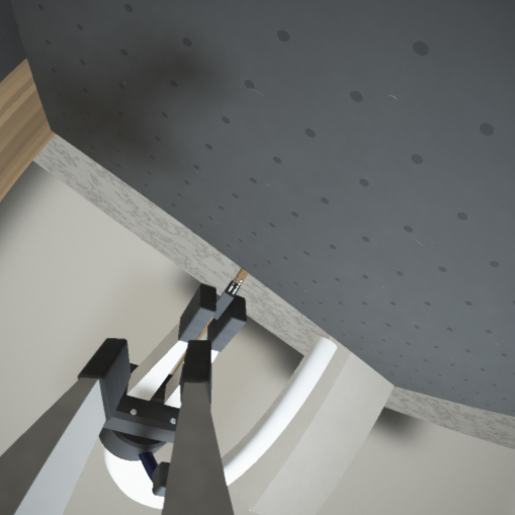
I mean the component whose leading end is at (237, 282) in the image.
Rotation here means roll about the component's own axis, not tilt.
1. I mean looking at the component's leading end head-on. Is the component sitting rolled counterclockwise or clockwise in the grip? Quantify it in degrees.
22 degrees clockwise

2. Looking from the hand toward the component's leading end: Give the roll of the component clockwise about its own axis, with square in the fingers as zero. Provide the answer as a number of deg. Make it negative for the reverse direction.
-22

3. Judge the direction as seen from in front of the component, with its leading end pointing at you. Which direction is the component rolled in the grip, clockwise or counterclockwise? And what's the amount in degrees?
22 degrees clockwise

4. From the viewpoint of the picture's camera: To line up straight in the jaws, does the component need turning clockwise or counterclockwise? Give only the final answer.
counterclockwise
